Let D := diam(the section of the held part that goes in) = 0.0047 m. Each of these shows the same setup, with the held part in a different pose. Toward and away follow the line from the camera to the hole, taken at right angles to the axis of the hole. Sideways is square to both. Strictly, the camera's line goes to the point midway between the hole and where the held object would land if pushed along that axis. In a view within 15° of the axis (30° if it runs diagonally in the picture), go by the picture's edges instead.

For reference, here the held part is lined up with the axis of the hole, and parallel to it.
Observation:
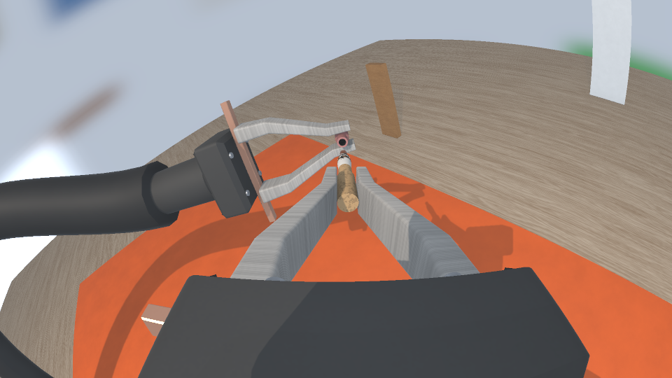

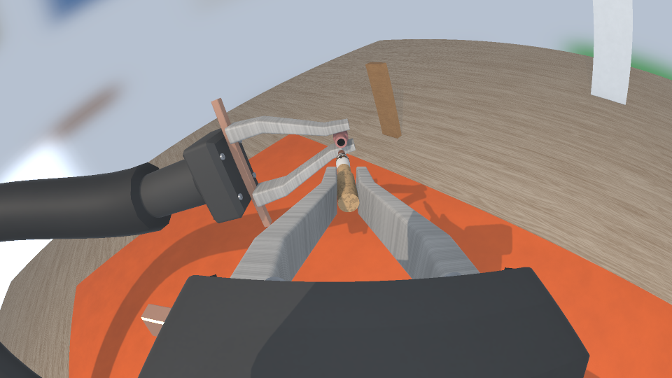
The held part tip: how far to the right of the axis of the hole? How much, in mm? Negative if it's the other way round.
-0.4
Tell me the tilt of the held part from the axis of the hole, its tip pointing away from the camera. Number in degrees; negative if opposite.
0
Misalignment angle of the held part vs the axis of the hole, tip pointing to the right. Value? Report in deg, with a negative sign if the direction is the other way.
-1
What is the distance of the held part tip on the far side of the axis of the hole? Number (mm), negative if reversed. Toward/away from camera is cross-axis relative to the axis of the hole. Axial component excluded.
+4.1
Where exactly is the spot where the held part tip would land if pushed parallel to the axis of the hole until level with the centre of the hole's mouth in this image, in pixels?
[341, 148]

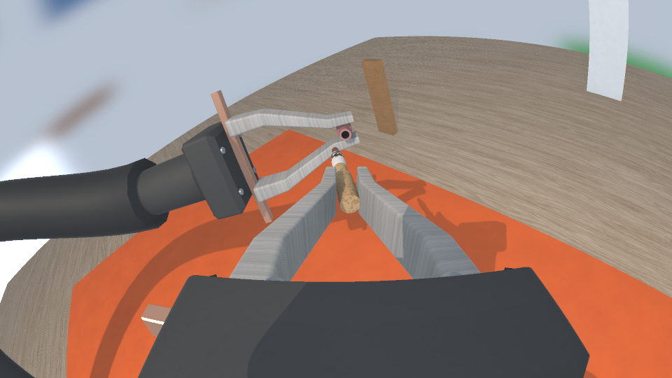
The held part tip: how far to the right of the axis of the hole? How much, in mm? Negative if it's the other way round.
-8.2
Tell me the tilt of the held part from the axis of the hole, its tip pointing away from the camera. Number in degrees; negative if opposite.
-3
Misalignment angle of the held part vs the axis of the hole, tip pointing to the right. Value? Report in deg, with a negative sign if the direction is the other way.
-4
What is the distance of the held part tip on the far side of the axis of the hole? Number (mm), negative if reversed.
+7.4
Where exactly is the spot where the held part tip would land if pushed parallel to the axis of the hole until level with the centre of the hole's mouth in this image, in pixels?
[334, 146]

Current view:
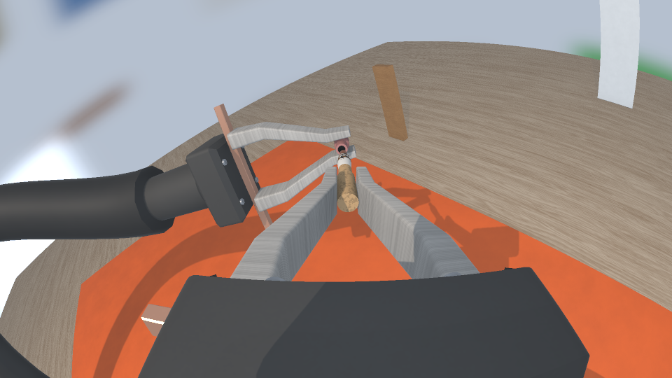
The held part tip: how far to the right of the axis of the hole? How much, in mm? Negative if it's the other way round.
+1.2
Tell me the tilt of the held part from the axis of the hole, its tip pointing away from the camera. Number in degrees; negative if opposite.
0
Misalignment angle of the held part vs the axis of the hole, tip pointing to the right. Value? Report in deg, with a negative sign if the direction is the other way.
-1
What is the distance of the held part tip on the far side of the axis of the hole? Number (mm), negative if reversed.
-0.7
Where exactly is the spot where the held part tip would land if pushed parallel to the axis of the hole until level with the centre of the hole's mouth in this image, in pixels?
[343, 148]

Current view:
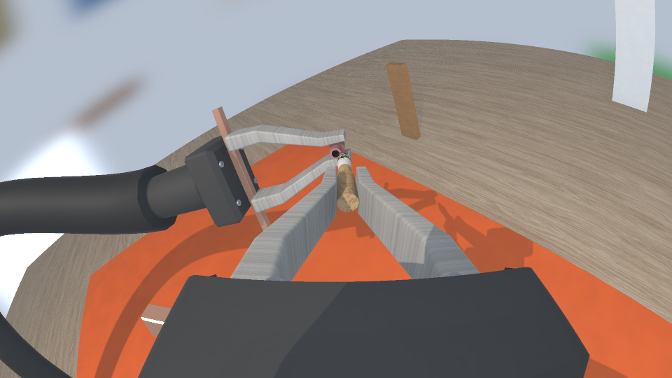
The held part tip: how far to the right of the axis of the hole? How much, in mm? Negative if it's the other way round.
+5.2
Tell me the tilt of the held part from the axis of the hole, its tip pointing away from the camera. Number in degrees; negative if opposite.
+1
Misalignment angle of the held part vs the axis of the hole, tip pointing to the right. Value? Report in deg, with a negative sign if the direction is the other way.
-4
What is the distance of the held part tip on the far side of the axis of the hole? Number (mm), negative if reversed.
-4.6
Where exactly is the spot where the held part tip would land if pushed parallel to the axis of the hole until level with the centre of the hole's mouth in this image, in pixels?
[344, 148]

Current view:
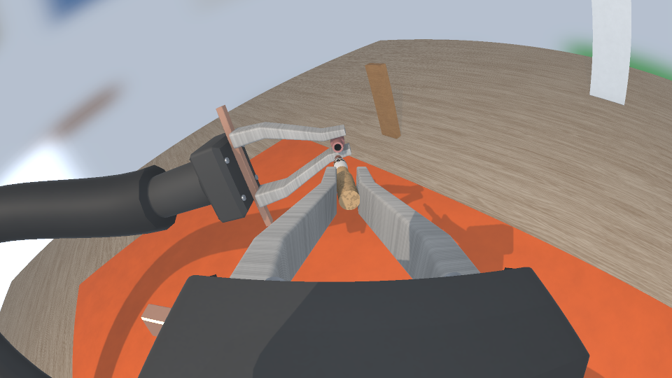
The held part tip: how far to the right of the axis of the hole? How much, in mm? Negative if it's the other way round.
0.0
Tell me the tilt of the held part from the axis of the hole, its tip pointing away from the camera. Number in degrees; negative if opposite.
+4
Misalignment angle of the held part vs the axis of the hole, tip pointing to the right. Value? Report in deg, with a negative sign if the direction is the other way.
-4
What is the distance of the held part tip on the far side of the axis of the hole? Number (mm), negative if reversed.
0.0
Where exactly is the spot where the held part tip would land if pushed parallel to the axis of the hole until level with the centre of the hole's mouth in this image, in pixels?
[337, 147]

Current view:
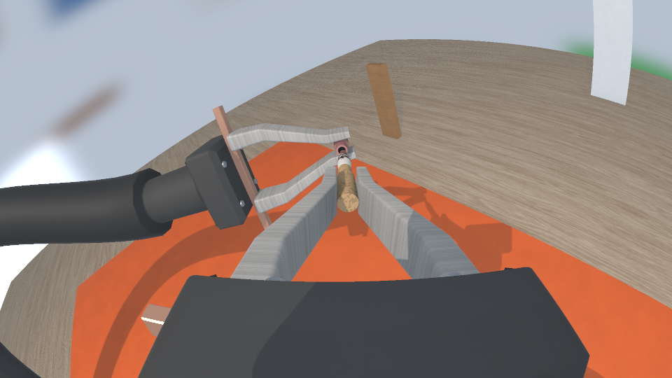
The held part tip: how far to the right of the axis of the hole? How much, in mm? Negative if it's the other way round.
+0.9
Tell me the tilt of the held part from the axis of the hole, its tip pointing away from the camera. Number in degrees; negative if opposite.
0
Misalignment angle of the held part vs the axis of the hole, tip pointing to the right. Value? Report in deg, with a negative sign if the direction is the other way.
0
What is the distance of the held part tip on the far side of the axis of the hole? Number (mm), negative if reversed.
-1.7
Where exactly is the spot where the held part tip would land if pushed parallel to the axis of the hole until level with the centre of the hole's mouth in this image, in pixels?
[342, 148]

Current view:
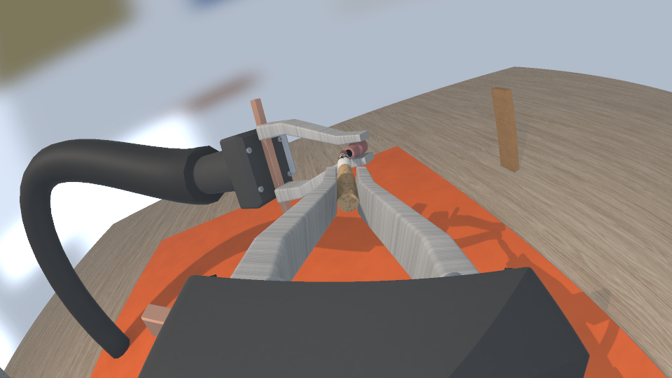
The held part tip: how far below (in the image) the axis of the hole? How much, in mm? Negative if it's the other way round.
-1.9
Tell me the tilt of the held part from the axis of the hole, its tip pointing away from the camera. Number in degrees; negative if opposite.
+21
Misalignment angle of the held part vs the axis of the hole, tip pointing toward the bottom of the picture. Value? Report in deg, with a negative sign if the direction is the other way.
-17
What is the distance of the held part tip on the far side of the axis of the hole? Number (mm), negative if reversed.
+1.7
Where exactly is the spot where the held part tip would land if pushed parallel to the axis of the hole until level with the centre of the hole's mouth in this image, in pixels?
[345, 152]
